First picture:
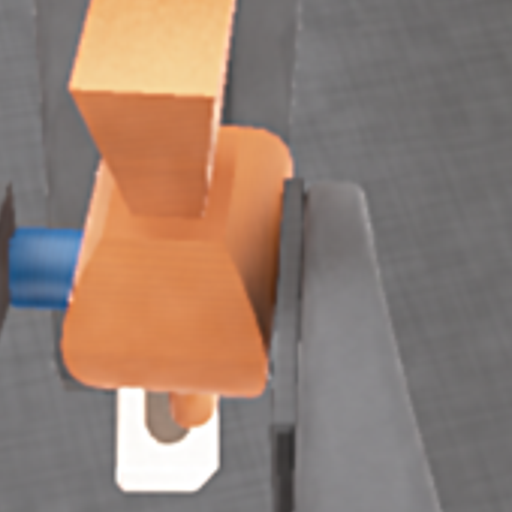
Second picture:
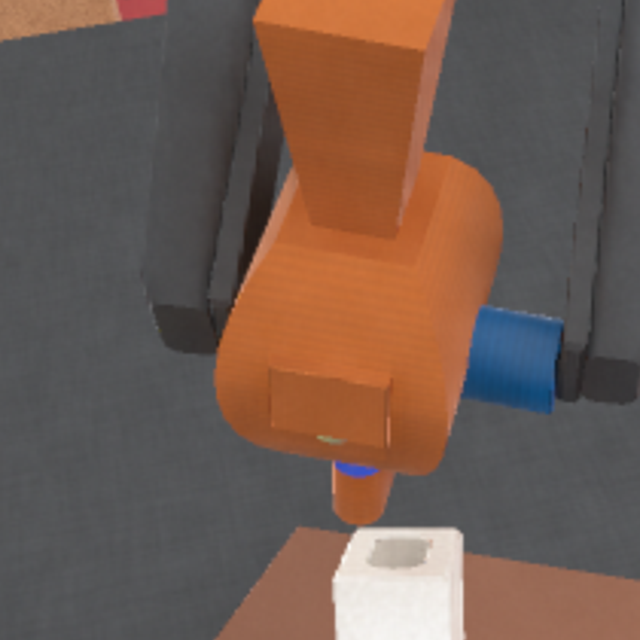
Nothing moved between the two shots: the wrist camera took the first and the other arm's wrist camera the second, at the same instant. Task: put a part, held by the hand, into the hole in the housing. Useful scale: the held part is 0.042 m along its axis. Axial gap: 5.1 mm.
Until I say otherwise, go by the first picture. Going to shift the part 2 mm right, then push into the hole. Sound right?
Not yet. That move goes the wrong way. Swing the part's rear end 6.0 degrees right and 30.7 degrees down in the image, pivoting on its leading end. Turn it 7.0 degrees counterclockwise, as seen from its rear end. Move the part 2 mm left. Then push it straight in.
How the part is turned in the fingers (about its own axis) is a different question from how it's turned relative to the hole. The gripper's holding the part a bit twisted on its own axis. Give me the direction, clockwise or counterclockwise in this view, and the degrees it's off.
Clockwise, 4.9°
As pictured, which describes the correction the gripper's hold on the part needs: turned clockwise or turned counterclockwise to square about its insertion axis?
It needs to be turned counterclockwise.
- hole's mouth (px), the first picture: (168, 394)
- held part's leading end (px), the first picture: (197, 389)
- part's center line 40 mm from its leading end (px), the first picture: (159, 48)
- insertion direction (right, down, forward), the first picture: [-0.09, 0.21, 0.97]
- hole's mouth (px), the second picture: (399, 551)
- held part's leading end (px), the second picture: (366, 486)
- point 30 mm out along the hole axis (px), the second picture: (382, 143)
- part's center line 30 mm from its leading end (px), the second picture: (365, 152)
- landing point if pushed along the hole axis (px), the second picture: (369, 551)
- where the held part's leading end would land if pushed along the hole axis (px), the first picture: (194, 395)
